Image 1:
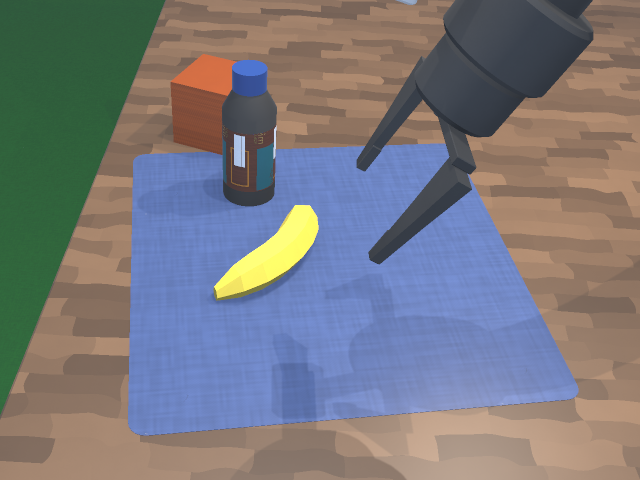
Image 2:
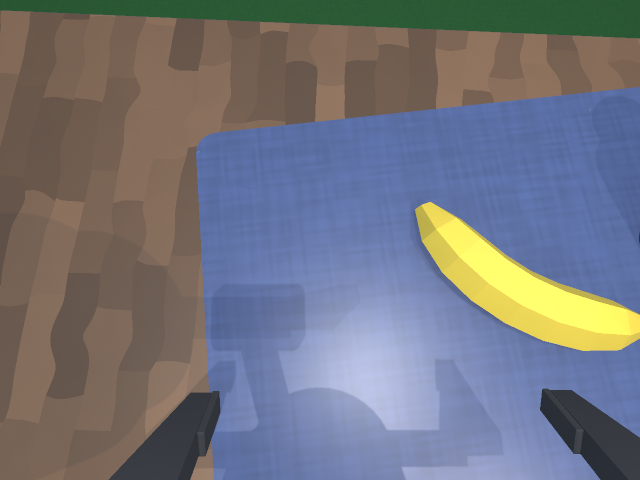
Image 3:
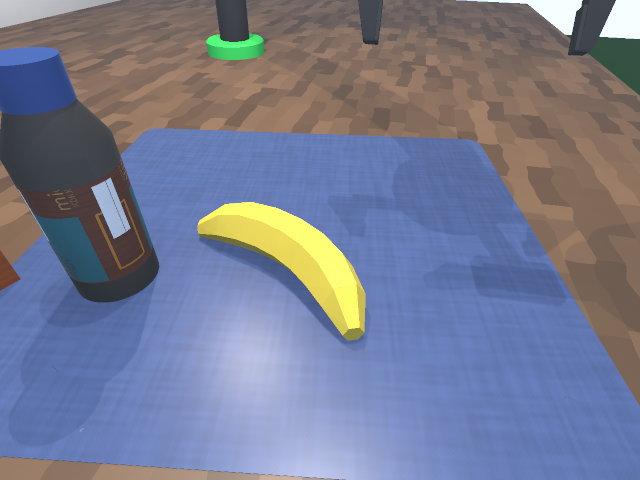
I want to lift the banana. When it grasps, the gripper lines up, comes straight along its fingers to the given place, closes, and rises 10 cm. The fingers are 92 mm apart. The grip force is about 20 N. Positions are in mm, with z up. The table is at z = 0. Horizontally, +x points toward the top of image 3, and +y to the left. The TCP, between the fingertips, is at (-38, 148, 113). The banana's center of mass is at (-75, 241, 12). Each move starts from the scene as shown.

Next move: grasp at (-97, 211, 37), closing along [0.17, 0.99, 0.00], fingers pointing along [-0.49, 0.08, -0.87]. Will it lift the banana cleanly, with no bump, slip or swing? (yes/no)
no

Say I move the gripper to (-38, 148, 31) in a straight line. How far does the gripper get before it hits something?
All the way

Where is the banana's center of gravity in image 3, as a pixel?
(286, 248)

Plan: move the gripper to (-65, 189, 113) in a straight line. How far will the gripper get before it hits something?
All the way

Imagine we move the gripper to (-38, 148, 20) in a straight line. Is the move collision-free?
Yes
